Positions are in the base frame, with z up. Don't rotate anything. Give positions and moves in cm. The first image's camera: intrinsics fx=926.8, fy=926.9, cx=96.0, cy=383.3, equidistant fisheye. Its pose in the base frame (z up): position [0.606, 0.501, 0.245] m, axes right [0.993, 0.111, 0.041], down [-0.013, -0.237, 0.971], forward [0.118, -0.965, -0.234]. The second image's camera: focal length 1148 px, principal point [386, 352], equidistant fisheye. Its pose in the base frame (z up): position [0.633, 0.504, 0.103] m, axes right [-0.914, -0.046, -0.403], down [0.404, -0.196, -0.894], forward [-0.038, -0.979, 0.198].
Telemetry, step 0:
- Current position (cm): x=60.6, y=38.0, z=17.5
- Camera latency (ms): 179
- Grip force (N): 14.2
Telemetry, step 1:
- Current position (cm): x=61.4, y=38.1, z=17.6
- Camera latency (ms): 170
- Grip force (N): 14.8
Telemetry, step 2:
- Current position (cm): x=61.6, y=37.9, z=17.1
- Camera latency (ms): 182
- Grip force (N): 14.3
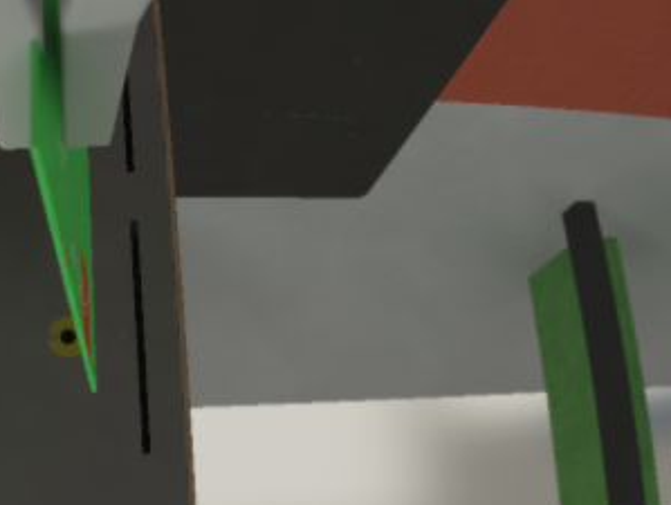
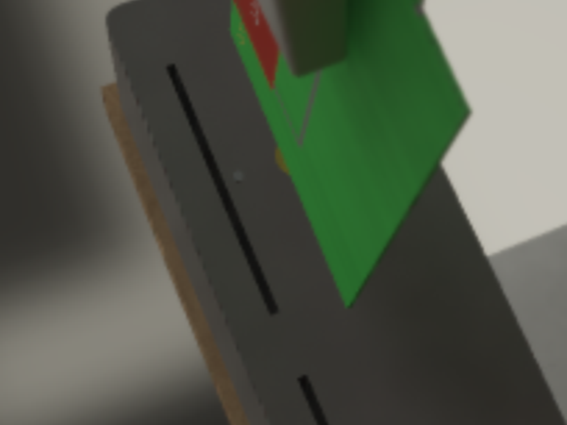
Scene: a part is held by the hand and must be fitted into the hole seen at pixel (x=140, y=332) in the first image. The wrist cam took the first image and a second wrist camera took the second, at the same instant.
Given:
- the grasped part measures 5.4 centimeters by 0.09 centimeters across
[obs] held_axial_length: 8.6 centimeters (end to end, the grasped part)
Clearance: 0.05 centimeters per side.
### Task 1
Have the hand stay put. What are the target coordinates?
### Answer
x=61.6, y=37.9, z=17.1
